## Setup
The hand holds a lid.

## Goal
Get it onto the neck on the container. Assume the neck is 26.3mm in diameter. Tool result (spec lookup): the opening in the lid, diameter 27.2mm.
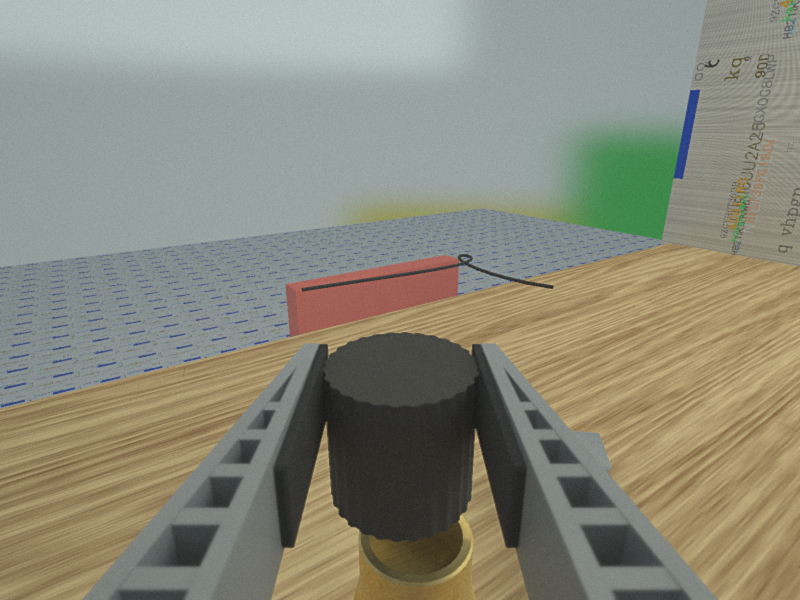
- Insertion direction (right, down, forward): [0.00, 0.94, 0.34]
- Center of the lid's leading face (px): (401, 484)
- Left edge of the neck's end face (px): (360, 532)
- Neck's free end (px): (415, 533)
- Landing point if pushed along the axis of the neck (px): (401, 521)
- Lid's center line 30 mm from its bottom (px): (400, 368)
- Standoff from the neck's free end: 10.6 mm
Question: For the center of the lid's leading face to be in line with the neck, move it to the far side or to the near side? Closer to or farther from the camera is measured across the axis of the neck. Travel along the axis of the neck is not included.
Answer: Near side
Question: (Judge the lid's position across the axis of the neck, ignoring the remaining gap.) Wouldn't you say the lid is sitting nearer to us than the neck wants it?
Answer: No
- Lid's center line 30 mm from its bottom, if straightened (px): (401, 367)
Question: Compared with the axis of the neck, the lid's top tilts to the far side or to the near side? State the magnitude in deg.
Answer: Near side, 1°
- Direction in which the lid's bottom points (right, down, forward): [0.00, 0.94, 0.35]
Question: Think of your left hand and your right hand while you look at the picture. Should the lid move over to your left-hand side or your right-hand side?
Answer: It should move over to the right-hand side.
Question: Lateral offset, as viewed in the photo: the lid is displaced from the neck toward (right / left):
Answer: Left
